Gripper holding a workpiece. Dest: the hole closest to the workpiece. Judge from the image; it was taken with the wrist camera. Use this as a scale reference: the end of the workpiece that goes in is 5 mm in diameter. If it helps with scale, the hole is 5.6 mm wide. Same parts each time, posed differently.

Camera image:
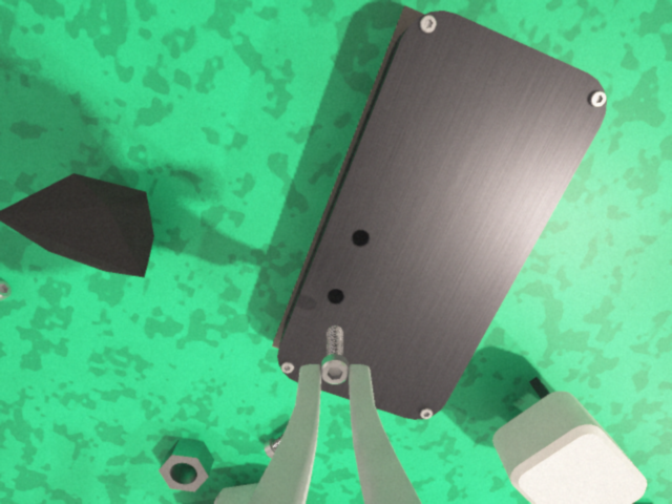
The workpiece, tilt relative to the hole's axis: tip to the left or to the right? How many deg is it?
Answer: 0.0 degrees
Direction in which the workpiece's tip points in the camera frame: [0.00, -0.31, 0.95]
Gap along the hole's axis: 13.9 mm

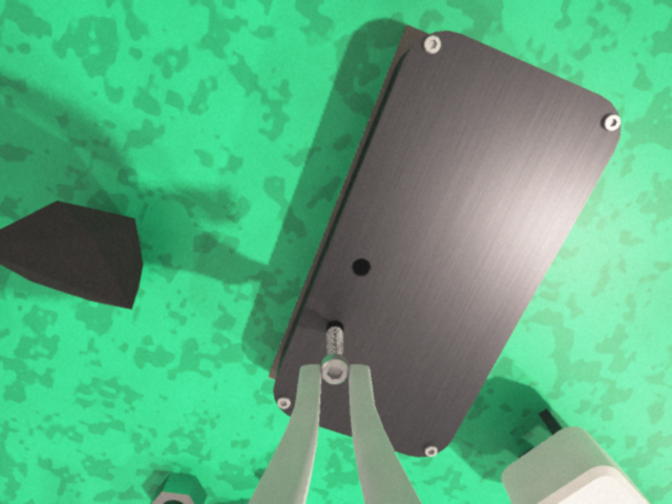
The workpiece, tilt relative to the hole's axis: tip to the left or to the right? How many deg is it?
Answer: 0.0 degrees
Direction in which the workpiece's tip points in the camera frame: [0.00, -0.29, 0.96]
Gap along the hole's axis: 2.8 mm

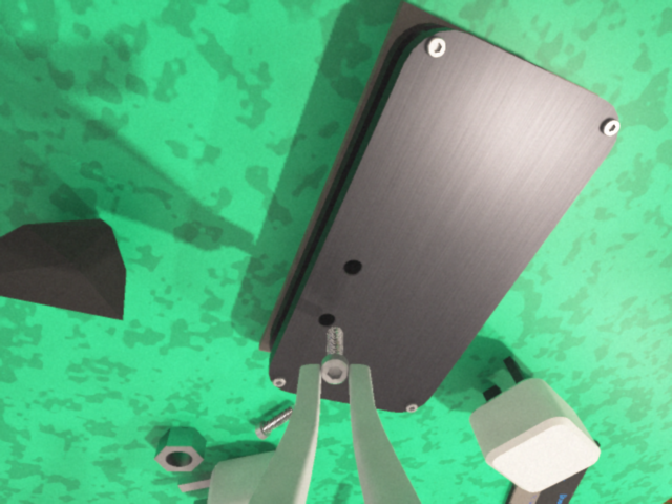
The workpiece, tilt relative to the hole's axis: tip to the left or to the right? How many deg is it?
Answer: 4.0 degrees right
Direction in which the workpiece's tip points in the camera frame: [0.00, -0.29, 0.96]
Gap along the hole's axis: 8.4 mm

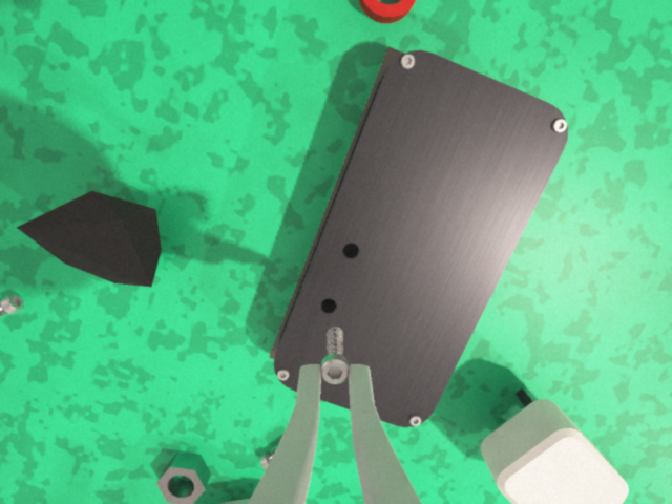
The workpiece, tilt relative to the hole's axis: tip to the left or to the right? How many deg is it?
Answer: 0.1 degrees right
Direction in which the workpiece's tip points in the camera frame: [0.00, -0.29, 0.96]
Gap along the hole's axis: 23.4 mm

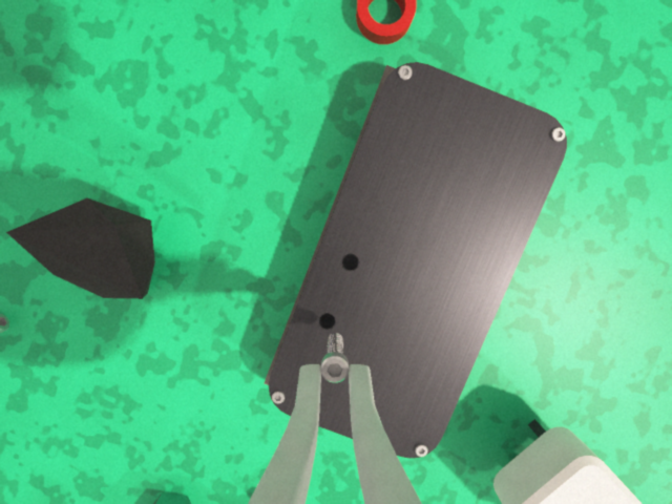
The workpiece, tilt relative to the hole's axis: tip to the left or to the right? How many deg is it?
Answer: 0.3 degrees right
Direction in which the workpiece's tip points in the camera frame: [0.01, -0.16, 0.99]
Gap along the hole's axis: 14.4 mm

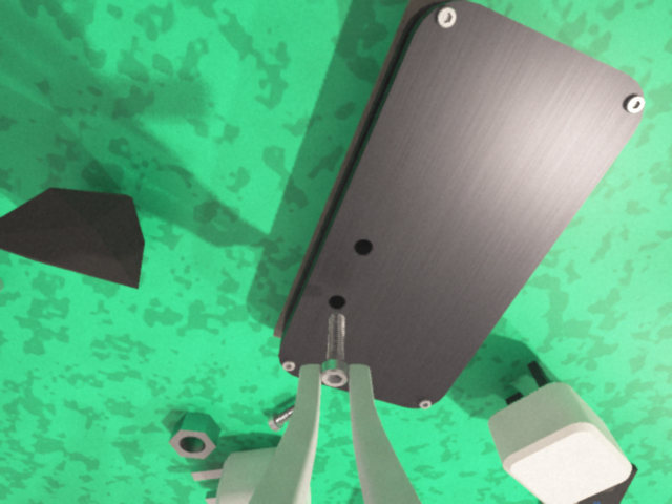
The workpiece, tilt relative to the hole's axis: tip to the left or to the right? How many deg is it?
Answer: 2.1 degrees right
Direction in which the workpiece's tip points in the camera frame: [0.04, -0.60, 0.80]
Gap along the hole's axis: 10.9 mm

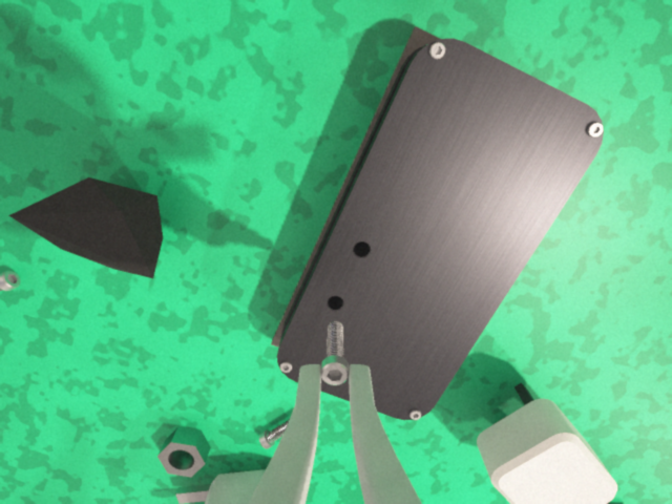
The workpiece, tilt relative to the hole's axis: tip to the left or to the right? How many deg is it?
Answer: 0.3 degrees right
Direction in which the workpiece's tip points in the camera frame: [0.01, -0.41, 0.91]
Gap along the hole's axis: 20.0 mm

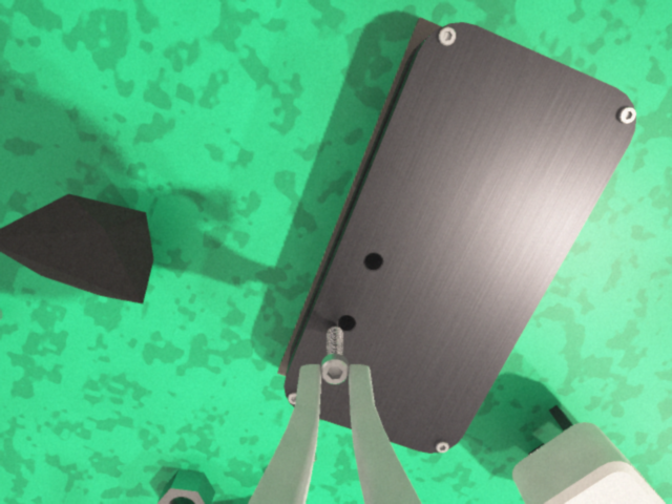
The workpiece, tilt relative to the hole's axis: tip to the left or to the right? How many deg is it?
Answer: 0.0 degrees
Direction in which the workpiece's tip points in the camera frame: [0.00, -0.29, 0.96]
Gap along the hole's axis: 2.6 mm
